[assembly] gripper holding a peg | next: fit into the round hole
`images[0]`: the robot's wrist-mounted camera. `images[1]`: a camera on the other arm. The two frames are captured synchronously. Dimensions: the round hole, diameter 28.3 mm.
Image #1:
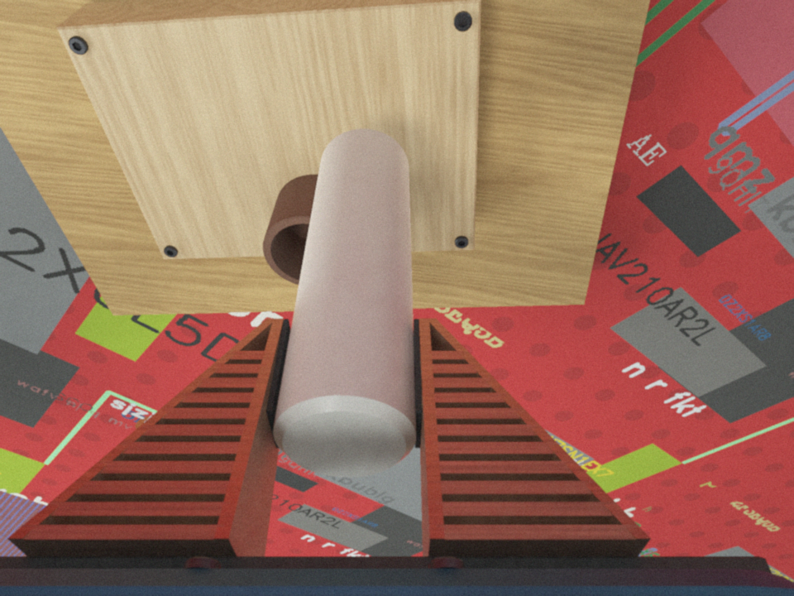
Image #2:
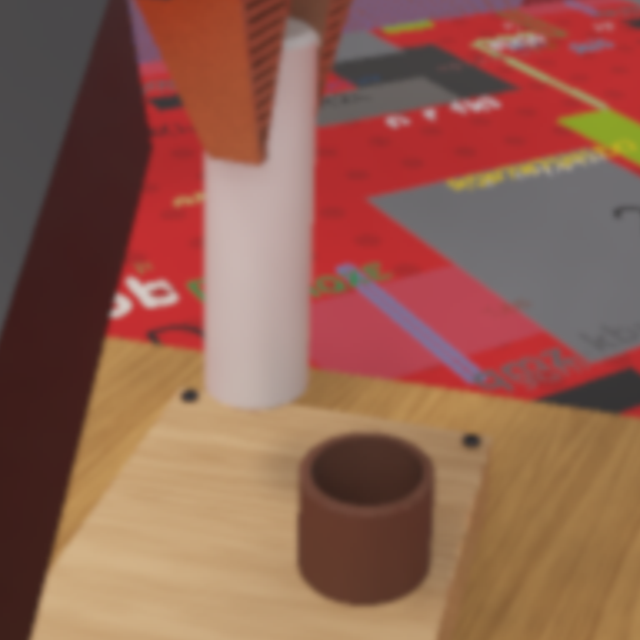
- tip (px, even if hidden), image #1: (365, 165)
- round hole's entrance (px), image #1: (309, 254)
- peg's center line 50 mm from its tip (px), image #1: (357, 271)
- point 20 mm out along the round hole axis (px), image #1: (300, 292)
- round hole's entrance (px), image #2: (367, 470)
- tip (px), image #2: (256, 387)
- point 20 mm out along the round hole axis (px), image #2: (369, 401)
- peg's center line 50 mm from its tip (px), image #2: (259, 216)
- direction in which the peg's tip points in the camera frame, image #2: [-0.05, 0.95, 0.31]
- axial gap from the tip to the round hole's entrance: 1.9 mm
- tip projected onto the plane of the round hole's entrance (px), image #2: (256, 393)
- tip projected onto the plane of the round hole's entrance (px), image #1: (365, 162)
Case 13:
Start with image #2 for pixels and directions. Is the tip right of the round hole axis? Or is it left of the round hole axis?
left
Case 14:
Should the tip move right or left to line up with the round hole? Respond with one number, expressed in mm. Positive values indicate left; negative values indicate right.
-28.8
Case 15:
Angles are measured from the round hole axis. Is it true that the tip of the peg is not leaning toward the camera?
No
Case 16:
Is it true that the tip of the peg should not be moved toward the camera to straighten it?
Yes
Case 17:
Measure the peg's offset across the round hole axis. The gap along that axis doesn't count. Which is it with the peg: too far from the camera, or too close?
Too far from the camera, 34.5 mm.
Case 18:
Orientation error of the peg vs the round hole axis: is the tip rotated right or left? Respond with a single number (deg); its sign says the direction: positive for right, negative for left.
-1
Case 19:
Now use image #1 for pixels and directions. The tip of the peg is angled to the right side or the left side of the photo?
It is angled to the left side.
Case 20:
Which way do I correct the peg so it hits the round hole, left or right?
left
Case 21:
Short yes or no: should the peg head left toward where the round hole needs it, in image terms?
Yes
